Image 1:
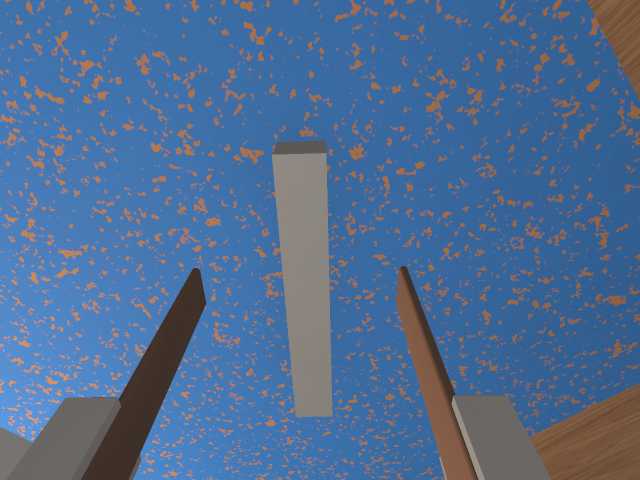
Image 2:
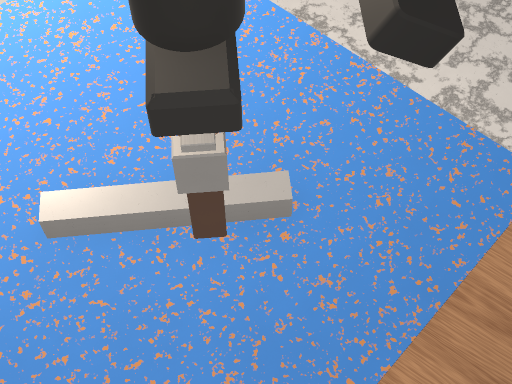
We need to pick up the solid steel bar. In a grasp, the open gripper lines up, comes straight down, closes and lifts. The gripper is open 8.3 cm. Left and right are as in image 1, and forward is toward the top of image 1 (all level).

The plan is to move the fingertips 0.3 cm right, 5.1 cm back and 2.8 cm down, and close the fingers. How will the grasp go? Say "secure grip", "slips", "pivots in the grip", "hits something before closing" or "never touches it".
secure grip
